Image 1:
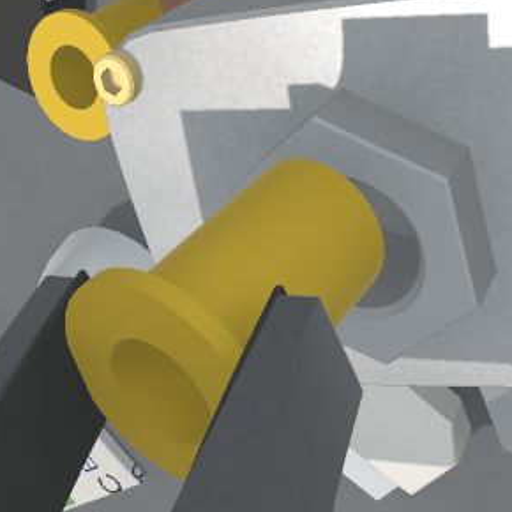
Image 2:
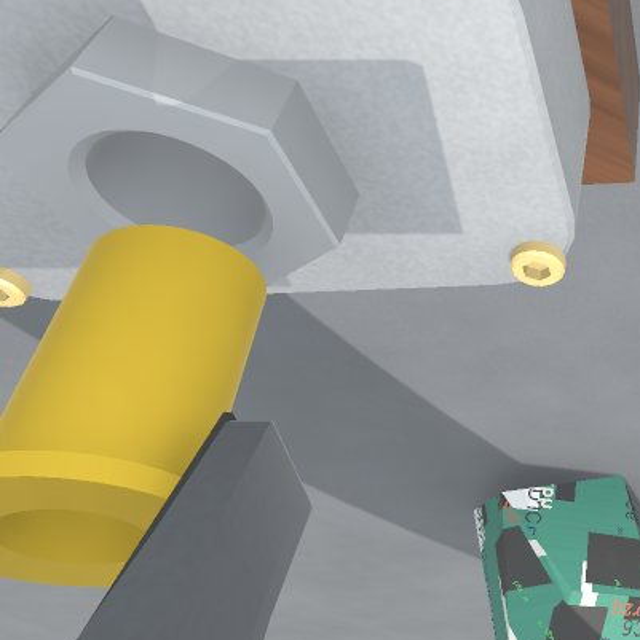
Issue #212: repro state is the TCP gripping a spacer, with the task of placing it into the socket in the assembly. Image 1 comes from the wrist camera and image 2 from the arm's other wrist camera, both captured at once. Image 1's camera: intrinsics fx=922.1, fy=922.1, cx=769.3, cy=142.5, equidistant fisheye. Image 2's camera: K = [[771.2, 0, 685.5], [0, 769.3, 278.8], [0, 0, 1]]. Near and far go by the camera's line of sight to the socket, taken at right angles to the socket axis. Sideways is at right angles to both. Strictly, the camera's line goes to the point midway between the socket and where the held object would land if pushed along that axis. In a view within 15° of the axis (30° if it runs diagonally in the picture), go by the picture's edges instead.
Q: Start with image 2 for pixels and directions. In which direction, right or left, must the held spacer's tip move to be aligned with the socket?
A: Left
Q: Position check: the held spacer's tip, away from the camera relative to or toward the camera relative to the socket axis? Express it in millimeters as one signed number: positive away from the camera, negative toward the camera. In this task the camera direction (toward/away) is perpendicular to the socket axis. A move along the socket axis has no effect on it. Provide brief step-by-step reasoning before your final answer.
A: Image 2: tip at (180, 279), socket at (174, 200)
Image 1: tip at (317, 229), socket at (348, 251)
Let g be the gap along the axis, d the offset away from image 2's camera, and s the offset to the right in image 2
s ≈ 3.8 mm
In image 2 it looks 6.9 mm out along the axis: 0.81 g + 0.59 d - 0.01 s = 6.9
In image 1 it looks 0.3 mm out along the axis: 0.64 g - 0.77 d + 0.02 s = 0.3
Solving: g = 5.5 mm, d = 4.3 mm
Answer: 4.3
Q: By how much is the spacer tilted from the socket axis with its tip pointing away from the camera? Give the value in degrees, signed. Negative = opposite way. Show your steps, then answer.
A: Tip at (180, 279)
20 mm back along its center line: (107, 458)
If it were straight, that would be at (82, 461)
The difference has a component of 8.3 px toward the camera
At about 4.77 px/mm, that's 8.3 / 4.77 = 1.7 mm
Its back end leans asin(1.7 / 20) = 5° that way, so its tip points away from the camera
Answer: 5
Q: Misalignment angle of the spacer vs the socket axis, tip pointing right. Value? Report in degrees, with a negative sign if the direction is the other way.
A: -4
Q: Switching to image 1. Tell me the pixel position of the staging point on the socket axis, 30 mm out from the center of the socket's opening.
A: (221, 430)
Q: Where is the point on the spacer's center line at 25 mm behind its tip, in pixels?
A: (173, 378)
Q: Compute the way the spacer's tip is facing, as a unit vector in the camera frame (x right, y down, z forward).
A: [0.11, -0.42, 0.90]
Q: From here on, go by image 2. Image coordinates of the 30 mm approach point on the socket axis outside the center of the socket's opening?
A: (7, 482)
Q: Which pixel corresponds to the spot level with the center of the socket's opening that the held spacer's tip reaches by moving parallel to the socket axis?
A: (202, 239)
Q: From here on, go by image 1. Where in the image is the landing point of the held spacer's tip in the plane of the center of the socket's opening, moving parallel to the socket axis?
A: (338, 203)
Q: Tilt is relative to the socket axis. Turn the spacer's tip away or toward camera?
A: away
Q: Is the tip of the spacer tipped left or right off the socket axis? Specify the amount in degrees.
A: Right, 4°
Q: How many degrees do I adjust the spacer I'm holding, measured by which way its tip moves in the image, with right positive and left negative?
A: -4°
